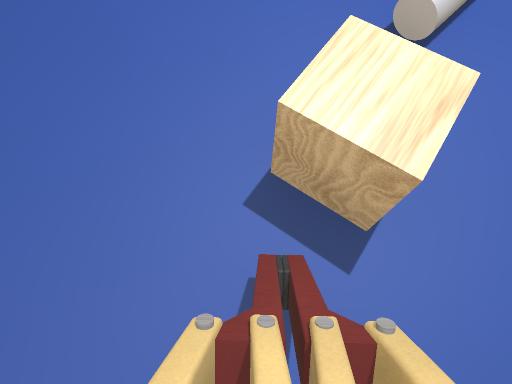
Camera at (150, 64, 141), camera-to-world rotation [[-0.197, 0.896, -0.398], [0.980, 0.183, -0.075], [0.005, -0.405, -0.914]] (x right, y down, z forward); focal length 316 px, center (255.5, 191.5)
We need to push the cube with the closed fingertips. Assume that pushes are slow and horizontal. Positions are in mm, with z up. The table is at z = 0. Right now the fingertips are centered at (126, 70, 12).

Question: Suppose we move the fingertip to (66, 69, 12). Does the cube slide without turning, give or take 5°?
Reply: No.

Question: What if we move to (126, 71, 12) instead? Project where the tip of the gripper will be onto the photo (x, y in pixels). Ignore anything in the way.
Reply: (283, 273)

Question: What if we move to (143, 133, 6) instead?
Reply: (434, 352)

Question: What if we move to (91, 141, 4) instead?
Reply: (447, 229)

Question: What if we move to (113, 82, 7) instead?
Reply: (312, 249)

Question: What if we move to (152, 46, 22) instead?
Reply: (201, 328)
